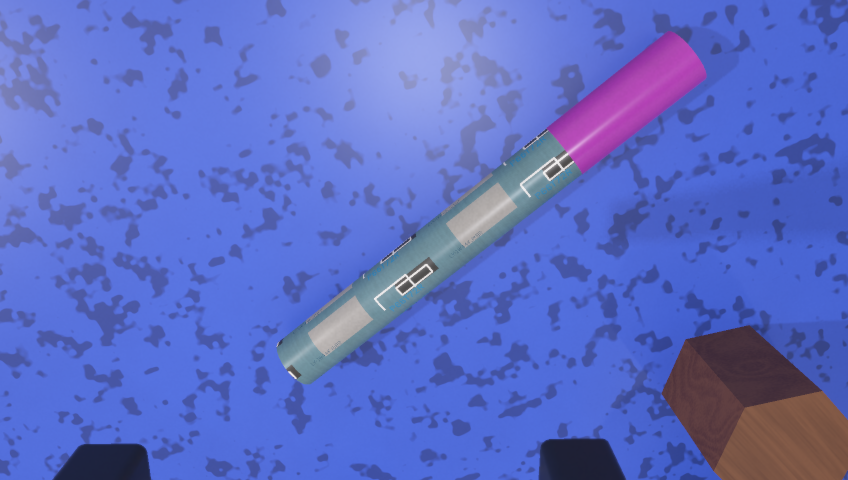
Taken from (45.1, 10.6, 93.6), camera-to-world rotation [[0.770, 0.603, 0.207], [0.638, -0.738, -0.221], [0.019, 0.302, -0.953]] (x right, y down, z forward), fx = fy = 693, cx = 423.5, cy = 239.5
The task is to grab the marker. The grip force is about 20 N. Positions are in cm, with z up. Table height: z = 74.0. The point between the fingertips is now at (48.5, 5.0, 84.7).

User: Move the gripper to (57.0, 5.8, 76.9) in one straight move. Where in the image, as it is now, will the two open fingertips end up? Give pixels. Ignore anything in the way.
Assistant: (523, 441) and (728, 439)

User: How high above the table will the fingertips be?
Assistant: 2.9 cm

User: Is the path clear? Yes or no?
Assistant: No
